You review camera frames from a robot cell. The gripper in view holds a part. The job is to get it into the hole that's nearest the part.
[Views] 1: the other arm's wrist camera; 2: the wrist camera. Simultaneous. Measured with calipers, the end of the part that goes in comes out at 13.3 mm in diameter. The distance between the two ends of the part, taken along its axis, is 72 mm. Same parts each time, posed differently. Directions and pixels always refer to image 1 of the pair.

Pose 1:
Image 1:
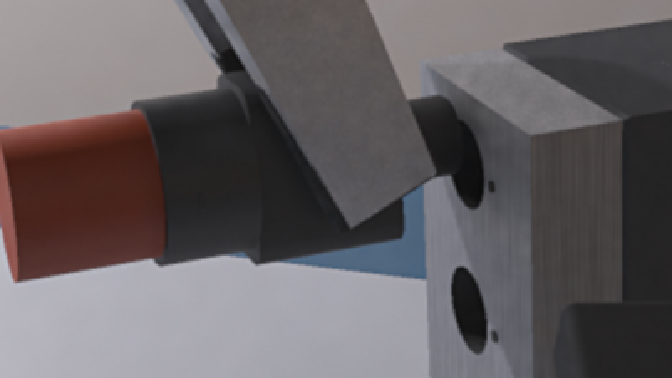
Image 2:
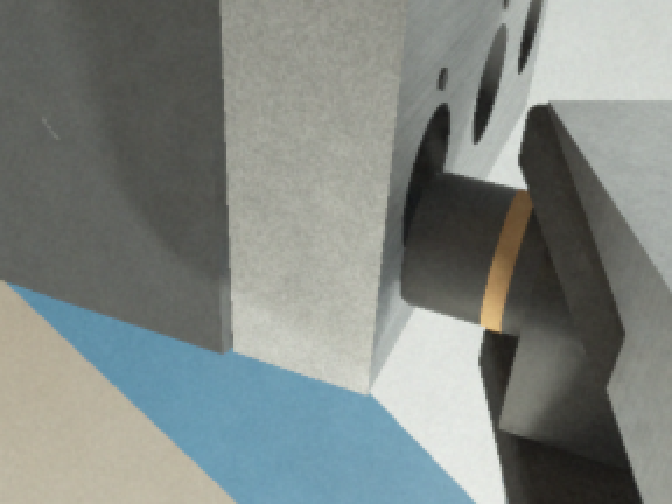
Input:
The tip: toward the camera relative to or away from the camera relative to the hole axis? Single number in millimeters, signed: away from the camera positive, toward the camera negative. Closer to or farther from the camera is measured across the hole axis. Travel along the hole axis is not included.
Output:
2.3
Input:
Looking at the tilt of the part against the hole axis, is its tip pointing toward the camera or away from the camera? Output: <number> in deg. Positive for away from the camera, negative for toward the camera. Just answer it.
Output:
0
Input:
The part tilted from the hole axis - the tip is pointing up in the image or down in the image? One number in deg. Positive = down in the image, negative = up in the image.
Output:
0
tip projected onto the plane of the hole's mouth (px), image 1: [454, 133]
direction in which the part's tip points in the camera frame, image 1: [0.95, -0.12, 0.28]

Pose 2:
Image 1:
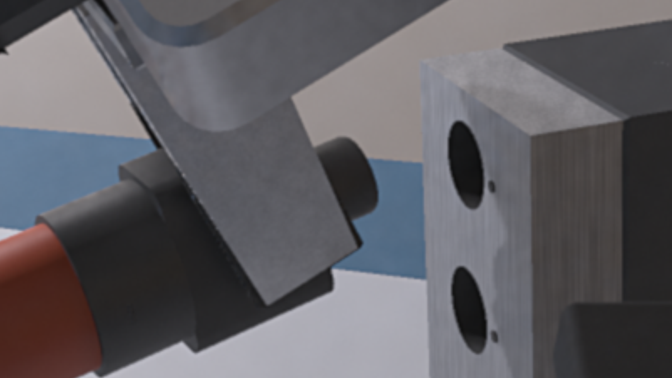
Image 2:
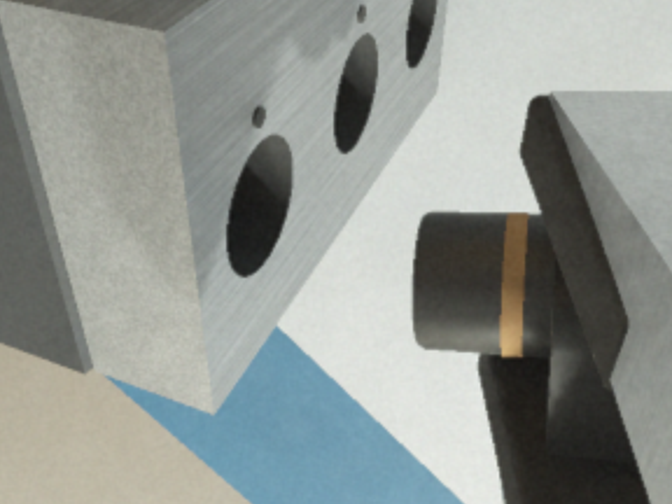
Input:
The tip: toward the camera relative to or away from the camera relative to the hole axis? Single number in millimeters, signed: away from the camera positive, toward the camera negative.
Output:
3.1
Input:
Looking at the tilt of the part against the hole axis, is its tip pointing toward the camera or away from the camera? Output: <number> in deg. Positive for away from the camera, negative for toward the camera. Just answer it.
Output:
4
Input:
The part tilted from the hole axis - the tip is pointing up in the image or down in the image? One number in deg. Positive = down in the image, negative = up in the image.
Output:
-12
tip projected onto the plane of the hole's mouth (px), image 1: [456, 156]
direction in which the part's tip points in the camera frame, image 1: [0.87, -0.32, 0.37]

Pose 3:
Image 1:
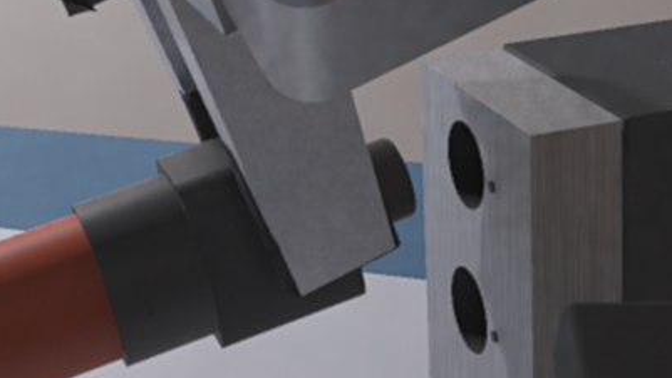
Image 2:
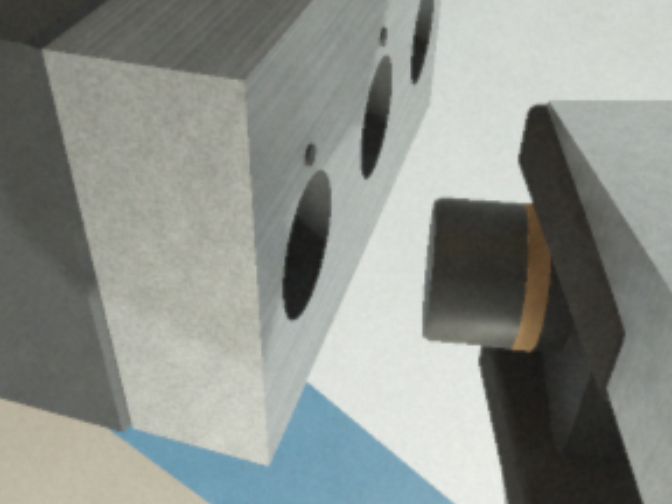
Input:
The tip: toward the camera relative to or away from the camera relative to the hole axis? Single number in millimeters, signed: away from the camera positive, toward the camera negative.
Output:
-0.4
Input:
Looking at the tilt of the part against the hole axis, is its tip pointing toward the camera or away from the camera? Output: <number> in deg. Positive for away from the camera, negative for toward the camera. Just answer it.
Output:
-4
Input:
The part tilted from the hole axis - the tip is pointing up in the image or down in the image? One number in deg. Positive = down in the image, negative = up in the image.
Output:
-10
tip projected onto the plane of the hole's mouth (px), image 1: [466, 164]
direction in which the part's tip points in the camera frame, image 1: [0.93, -0.31, 0.22]

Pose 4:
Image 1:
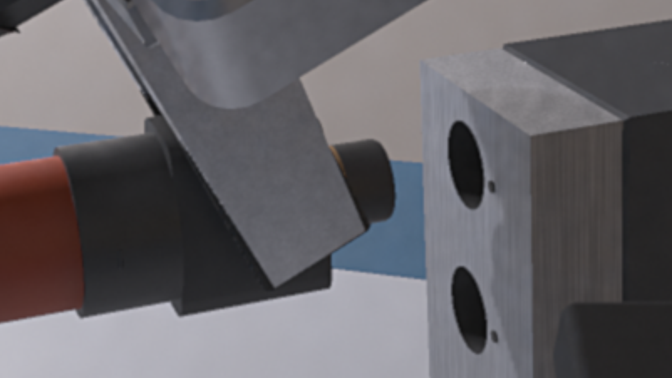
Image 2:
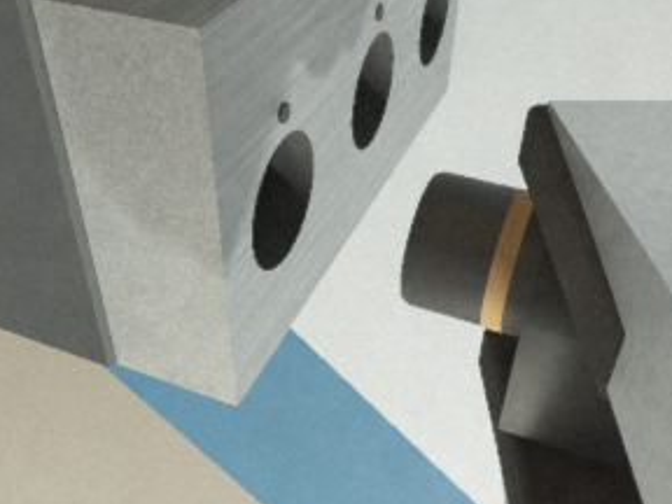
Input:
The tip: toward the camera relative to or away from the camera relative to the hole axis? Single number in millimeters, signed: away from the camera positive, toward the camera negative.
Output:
0.0
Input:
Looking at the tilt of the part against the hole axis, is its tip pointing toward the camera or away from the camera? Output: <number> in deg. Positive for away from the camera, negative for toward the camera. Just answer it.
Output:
0
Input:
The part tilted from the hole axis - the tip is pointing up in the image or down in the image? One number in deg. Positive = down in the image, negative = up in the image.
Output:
0
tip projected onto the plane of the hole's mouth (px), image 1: [465, 164]
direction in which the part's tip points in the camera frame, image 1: [0.95, -0.12, 0.28]
